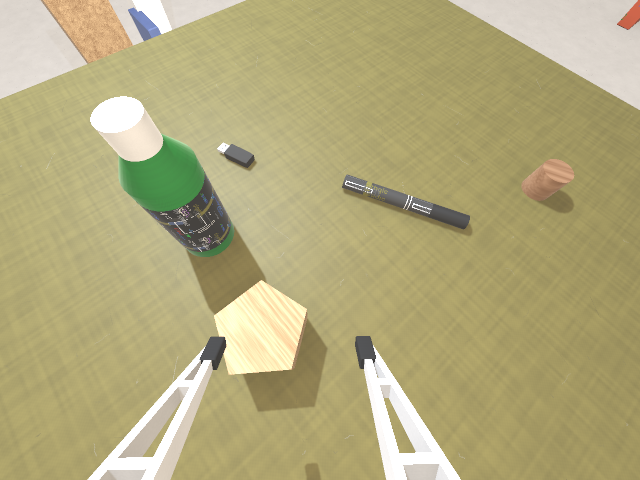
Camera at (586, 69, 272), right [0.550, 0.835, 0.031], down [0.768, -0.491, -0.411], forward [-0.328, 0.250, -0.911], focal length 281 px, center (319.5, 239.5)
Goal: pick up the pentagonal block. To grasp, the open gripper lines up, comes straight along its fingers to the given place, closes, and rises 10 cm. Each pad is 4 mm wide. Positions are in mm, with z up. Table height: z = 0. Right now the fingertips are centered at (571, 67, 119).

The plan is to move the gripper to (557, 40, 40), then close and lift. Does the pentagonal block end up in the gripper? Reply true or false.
true
